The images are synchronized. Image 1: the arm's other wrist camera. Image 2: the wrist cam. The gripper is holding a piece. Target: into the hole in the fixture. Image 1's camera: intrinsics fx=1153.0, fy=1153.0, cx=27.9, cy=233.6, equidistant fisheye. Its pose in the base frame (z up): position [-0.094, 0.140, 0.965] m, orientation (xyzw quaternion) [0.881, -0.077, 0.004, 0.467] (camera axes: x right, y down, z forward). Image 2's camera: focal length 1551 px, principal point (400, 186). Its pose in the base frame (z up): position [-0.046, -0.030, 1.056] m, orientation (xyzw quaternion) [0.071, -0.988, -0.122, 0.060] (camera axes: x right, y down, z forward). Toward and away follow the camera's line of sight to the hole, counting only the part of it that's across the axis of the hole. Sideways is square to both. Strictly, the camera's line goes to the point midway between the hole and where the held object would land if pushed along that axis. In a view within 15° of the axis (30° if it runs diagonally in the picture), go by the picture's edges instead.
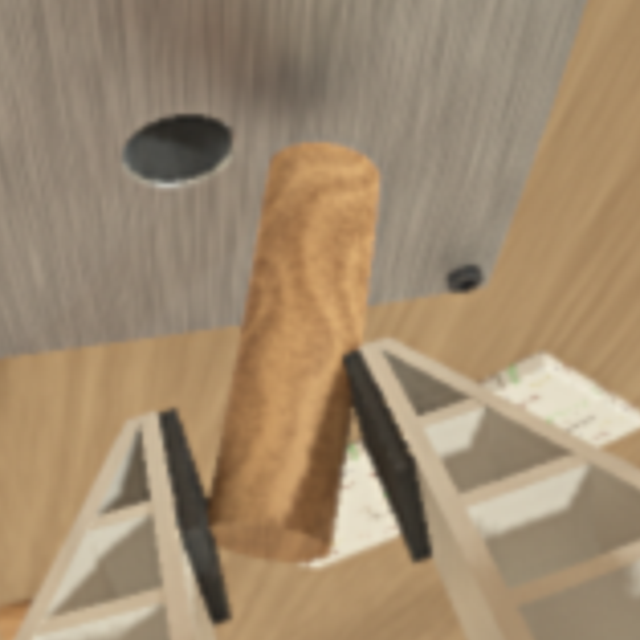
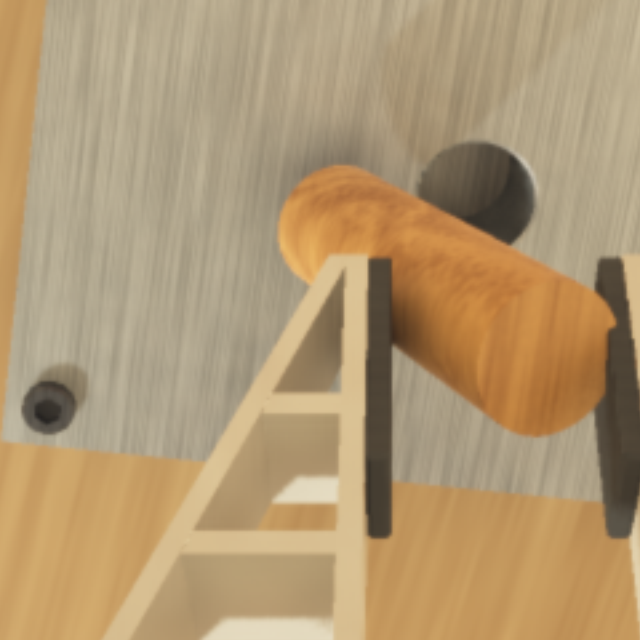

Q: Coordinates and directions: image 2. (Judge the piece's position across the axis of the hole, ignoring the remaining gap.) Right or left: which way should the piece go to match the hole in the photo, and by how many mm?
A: Right, 17 mm

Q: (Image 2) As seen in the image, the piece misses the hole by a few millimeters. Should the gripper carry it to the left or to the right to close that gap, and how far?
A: To the right, 17 mm

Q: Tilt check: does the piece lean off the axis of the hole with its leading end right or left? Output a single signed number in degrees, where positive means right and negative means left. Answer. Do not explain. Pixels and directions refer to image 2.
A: -18

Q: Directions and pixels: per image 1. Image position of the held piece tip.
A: (324, 175)

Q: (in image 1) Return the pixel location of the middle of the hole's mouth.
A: (179, 151)

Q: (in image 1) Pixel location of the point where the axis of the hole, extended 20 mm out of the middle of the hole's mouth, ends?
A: (203, 276)

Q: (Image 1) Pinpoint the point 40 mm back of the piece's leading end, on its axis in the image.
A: (280, 467)

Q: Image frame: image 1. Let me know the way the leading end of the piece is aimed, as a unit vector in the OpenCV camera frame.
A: [0.24, -0.85, 0.46]

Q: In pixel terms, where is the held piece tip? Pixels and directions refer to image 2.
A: (336, 226)

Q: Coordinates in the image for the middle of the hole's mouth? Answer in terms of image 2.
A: (476, 201)

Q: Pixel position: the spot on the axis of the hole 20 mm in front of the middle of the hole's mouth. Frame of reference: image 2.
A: (502, 247)

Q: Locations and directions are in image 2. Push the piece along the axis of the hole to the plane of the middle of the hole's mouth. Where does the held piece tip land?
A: (332, 205)

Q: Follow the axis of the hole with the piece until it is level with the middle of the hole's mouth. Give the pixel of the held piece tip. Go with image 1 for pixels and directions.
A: (308, 121)
